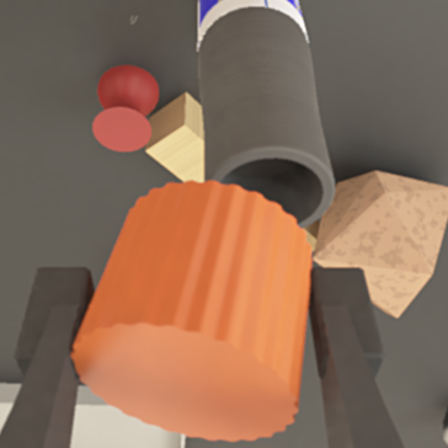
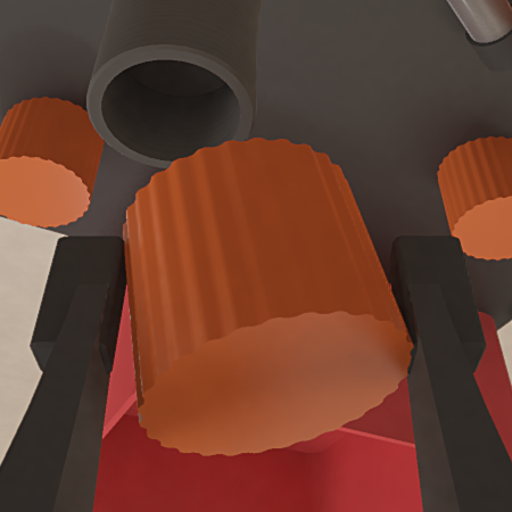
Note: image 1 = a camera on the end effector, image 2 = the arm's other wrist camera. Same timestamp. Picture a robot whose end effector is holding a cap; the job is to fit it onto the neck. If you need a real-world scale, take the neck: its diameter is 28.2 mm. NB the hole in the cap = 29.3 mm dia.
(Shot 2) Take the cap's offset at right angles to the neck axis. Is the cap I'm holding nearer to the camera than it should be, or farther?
It's farther than it should be.
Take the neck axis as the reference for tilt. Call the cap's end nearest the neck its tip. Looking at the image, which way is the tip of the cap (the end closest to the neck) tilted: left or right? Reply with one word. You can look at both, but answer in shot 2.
left
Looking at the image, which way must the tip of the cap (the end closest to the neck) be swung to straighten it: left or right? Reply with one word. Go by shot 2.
right
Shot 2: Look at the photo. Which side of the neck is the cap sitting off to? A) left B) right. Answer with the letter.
B
